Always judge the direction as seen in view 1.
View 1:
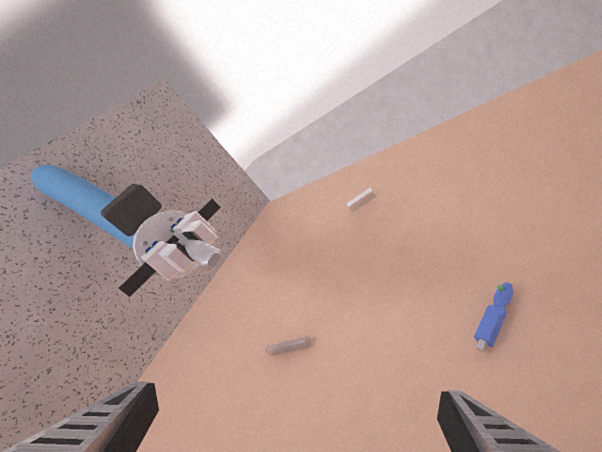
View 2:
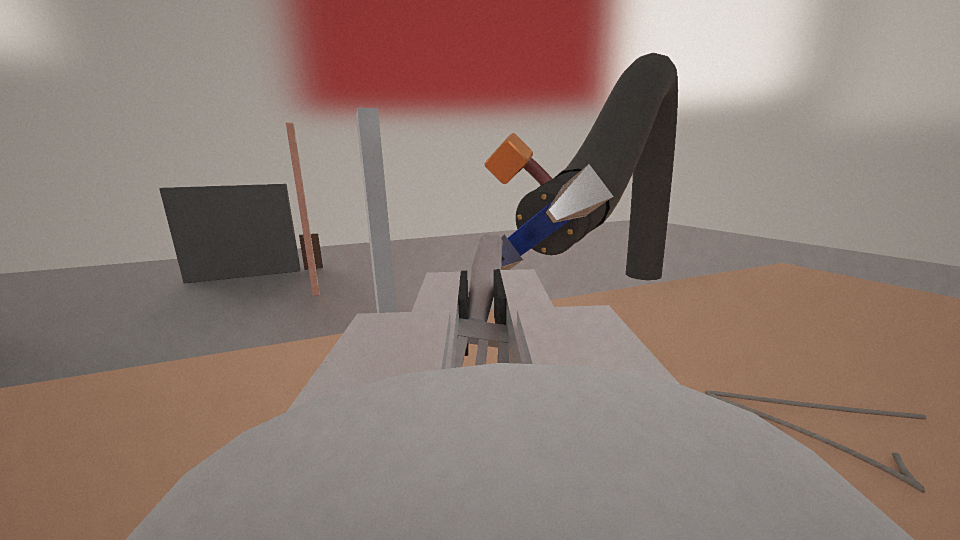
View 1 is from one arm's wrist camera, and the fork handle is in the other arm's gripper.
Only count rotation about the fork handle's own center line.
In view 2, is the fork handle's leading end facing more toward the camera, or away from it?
away
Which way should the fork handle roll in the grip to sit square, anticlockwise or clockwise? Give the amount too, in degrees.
9° clockwise
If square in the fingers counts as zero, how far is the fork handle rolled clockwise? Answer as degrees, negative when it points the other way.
-9
